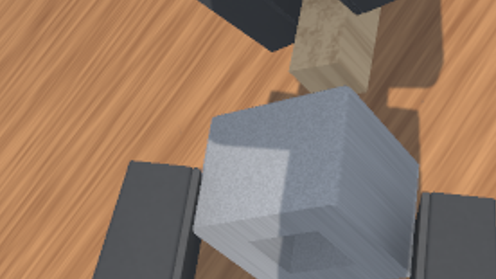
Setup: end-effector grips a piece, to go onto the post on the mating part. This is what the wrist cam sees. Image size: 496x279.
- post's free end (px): x=327, y=81
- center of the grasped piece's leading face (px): x=317, y=141
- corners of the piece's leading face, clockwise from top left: x=208, y=116, x=348, y=82, x=422, y=165, x=291, y=189
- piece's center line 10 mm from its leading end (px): x=307, y=216
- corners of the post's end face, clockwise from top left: x=288, y=71, x=338, y=62, x=366, y=92, x=318, y=99
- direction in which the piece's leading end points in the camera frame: [0.12, -0.90, 0.43]
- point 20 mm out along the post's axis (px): x=301, y=228
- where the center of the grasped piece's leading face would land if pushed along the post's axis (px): x=331, y=66

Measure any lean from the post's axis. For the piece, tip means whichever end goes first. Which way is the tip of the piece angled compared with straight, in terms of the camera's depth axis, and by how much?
Away from the camera, 4.6°

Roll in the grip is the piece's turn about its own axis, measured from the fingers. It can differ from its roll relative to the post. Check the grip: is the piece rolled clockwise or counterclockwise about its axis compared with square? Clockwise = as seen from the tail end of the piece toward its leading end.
counterclockwise

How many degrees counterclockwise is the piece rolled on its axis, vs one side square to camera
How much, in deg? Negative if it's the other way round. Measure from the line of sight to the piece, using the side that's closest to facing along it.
33.8

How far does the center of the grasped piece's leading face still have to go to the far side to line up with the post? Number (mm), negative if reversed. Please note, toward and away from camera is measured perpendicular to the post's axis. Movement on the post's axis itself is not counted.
3.9

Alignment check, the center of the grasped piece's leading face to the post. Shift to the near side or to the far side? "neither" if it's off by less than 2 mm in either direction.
far side

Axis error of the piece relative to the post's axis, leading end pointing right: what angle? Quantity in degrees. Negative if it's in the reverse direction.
-2.7

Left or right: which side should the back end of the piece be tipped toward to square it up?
Left
